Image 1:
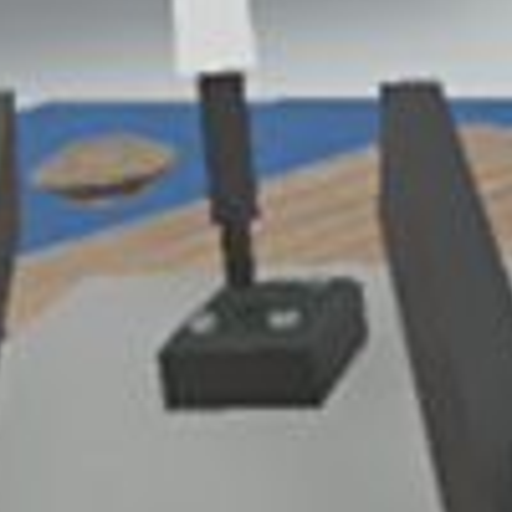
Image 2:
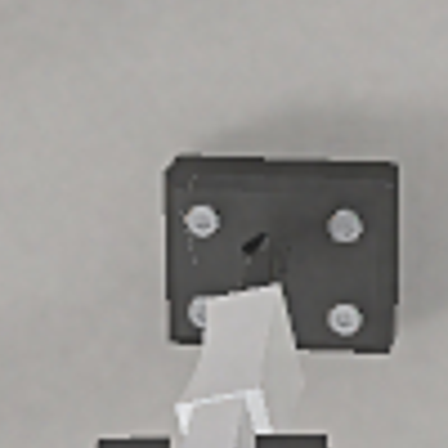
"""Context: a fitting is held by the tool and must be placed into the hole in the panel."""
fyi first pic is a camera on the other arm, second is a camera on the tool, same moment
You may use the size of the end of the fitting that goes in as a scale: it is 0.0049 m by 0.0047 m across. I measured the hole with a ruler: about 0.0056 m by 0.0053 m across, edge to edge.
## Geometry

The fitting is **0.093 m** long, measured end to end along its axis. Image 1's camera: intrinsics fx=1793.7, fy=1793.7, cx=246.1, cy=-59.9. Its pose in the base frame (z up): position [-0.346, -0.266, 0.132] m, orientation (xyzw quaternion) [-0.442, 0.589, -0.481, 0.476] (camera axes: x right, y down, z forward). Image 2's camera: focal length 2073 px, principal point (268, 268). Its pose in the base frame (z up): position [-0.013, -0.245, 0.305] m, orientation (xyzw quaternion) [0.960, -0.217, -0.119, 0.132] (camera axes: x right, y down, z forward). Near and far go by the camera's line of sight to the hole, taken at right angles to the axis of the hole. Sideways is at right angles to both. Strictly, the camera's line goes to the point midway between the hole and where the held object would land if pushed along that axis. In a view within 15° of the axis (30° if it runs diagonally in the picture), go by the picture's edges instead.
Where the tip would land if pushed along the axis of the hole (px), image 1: (245, 305)
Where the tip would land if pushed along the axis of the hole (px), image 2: (277, 248)
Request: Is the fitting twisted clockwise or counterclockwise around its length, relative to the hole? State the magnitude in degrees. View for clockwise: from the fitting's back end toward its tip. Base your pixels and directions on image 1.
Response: Unclear from this view: somewhere between 10 degrees clockwise and 18 degrees counterclockwise. I'd look again from closer, or from another side.
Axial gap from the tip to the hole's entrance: 0.34 cm
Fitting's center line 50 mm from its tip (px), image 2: (243, 401)
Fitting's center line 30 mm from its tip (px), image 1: (220, 81)
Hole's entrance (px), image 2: (262, 253)
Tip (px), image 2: (273, 256)
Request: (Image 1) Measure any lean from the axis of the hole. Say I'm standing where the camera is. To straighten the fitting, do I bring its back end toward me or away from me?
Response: Toward
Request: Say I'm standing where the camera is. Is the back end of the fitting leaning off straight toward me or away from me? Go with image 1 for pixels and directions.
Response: Away
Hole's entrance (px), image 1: (247, 309)
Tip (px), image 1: (242, 283)
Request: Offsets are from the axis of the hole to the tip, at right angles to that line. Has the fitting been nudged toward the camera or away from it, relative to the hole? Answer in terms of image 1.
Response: Away from it
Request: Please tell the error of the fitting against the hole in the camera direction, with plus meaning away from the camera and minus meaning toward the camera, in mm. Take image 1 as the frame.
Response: +2.1 mm
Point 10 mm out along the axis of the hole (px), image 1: (237, 243)
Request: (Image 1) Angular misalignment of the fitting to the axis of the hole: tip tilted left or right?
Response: Left
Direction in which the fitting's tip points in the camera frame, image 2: [0.06, -0.30, 0.95]
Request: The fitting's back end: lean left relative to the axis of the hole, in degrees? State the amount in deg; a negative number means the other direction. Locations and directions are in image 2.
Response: -5
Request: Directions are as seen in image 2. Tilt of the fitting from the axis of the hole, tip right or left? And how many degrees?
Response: Left, 5 degrees
